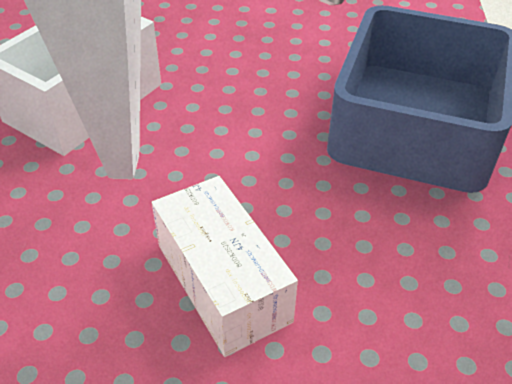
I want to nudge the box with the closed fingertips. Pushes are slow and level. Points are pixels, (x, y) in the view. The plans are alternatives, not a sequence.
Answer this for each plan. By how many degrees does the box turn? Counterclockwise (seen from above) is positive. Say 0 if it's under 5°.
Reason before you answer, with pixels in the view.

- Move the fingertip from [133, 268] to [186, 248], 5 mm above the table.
Center of mass: [221, 261]
Looking along the push, its line passes 30 mm left of the center of mass.
Pushing on the left turns it clockwise.
Answer: -22

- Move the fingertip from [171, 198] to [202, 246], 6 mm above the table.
Center of mass: [221, 261]
The line of the push goes through the center of mass.
That leaves almost no lever to turn it.
Answer: 0

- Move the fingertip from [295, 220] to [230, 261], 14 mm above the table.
Center of mass: [221, 261]
Looking along the push, its line passes 1 mm right of the center of mass.
That leaves almost no lever to turn it.
Answer: 0

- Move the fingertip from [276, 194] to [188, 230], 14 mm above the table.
Center of mass: [221, 261]
Looking along the push, its line passes 36 mm right of the center of mass.
Pushing on the right turns it counterclockwise.
Answer: 34

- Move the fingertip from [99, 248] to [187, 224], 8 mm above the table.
Center of mass: [221, 261]
Looking along the push, its line passes 44 mm left of the center of mass.
Pushing on the left turns it clockwise.
Answer: -22
